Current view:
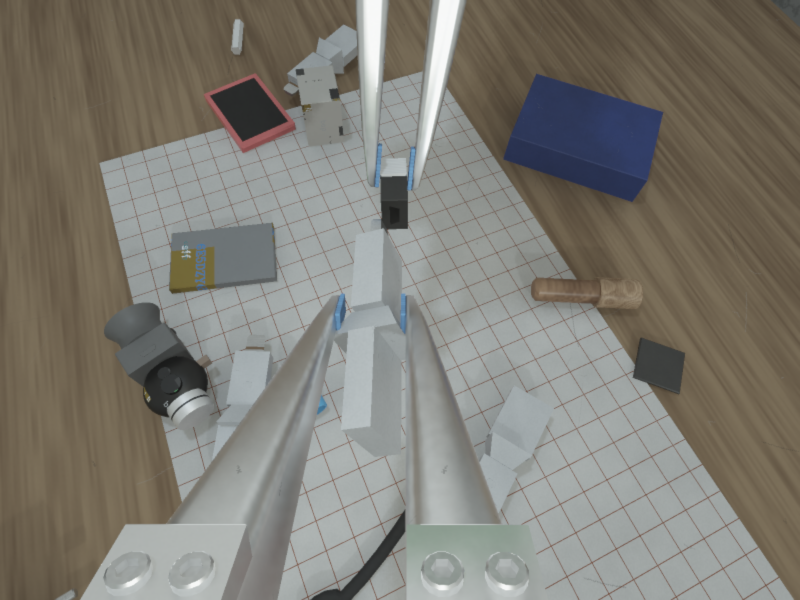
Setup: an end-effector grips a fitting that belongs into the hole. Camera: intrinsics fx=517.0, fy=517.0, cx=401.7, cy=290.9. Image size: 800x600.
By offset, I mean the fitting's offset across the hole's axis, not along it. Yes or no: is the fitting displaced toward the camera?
Yes
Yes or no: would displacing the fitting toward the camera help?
No
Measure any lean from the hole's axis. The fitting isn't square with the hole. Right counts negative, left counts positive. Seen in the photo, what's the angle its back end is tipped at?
2°
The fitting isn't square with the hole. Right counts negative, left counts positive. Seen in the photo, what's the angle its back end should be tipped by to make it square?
-2°
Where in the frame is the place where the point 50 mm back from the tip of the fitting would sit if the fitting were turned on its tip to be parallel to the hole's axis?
(382, 341)
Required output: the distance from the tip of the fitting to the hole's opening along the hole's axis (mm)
6 mm
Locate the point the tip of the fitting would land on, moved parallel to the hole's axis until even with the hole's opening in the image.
(380, 212)
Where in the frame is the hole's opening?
(394, 215)
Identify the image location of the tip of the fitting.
(380, 224)
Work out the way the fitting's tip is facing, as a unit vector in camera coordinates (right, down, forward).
[0.00, -0.82, 0.58]
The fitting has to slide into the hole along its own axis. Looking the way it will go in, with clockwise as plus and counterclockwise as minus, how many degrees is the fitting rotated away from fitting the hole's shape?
-19°
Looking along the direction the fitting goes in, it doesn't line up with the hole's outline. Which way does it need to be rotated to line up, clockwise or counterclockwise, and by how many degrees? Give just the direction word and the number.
clockwise 19
